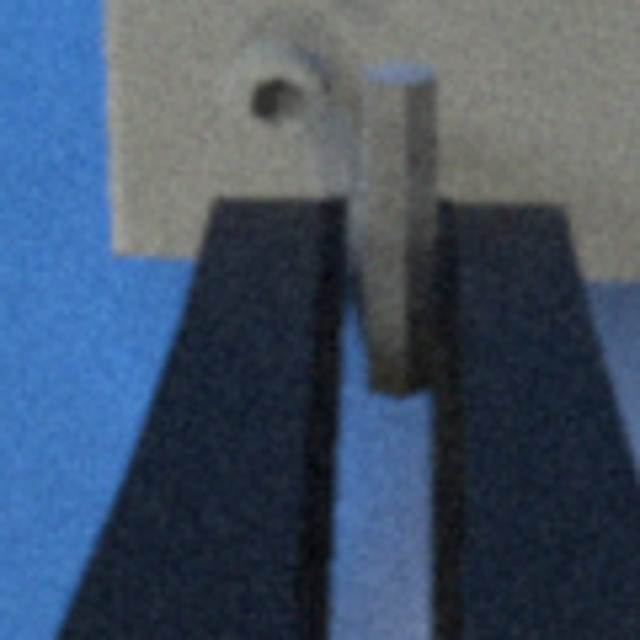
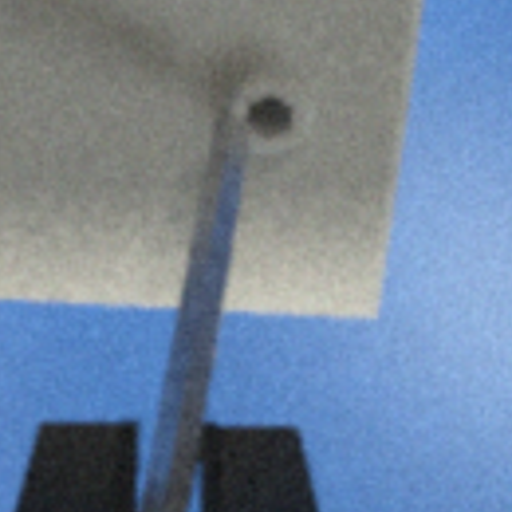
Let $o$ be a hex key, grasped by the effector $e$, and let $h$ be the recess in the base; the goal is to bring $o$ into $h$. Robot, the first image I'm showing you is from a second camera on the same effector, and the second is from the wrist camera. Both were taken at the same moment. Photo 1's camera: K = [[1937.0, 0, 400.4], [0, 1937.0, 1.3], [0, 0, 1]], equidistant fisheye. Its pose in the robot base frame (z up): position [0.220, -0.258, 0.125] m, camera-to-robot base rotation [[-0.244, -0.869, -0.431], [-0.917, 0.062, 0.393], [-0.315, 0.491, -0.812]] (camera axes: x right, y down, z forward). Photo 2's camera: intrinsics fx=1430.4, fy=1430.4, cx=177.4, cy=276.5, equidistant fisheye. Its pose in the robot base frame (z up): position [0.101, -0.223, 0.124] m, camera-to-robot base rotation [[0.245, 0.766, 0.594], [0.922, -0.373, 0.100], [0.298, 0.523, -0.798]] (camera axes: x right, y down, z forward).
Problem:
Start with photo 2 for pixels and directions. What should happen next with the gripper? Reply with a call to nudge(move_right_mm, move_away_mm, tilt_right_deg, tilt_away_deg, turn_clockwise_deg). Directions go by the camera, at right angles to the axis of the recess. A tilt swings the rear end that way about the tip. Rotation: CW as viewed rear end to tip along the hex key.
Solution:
nudge(2.9, 0.1, 10, -18, 2)
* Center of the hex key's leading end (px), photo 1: [320, 114]
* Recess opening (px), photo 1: [277, 102]
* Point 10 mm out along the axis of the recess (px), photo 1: [267, 195]
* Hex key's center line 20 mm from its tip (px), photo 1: [355, 218]
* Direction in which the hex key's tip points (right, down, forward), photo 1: [-0.14, -0.23, 0.96]
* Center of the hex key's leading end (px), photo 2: [233, 128]
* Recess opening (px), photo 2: [269, 117]
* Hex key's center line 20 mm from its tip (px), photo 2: [198, 327]
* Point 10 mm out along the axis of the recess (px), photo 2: [275, 176]
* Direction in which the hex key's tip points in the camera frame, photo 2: [0.15, -0.77, 0.62]
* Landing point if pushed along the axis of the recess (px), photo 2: [233, 119]
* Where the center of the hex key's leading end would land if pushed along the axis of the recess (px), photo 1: [321, 99]
